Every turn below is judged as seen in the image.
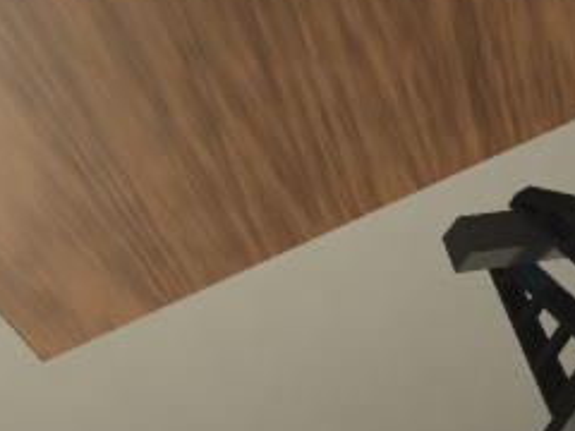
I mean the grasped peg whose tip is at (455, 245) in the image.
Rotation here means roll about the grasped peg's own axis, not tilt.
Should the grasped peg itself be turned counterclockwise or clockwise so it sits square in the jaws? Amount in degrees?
counterclockwise, 13.8 deg
